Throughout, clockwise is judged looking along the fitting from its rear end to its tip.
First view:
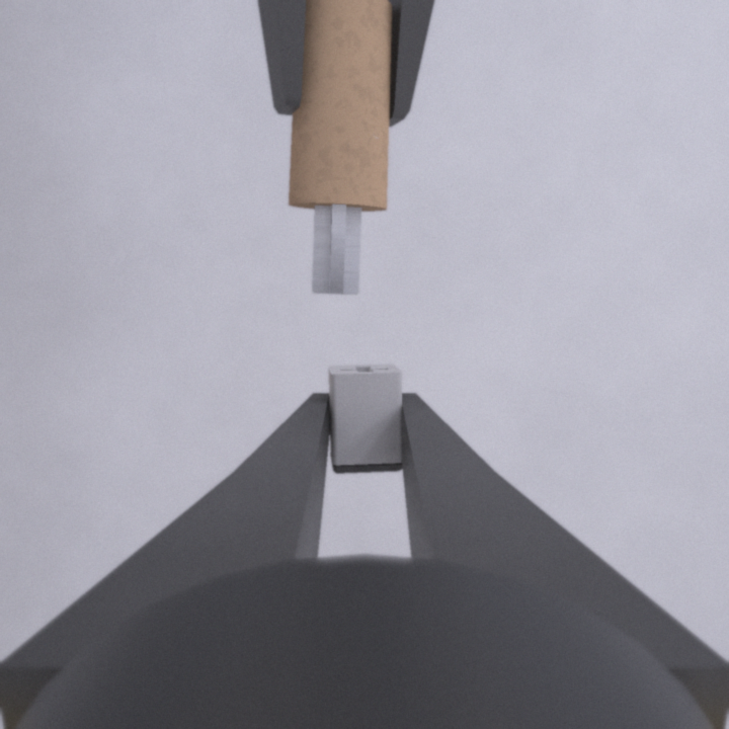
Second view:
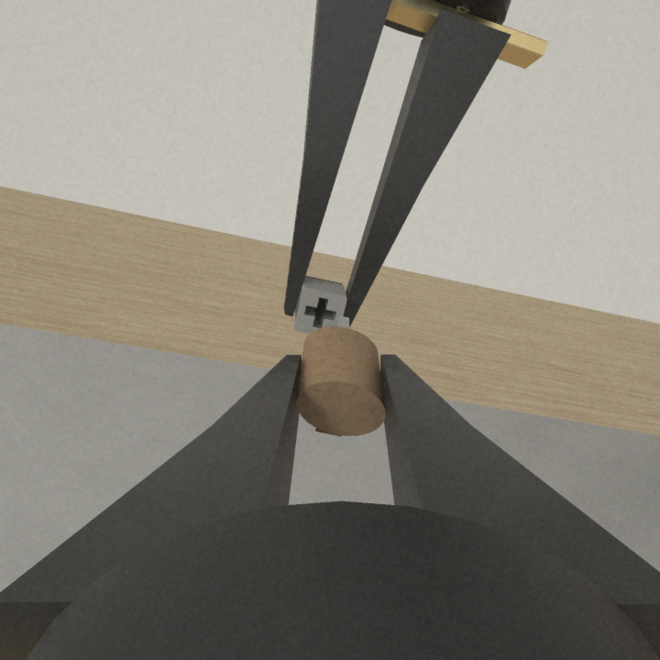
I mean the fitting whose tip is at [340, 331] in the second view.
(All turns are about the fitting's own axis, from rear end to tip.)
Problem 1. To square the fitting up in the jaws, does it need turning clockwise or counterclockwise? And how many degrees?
counterclockwise, 13°

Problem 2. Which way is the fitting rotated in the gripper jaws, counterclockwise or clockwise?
clockwise
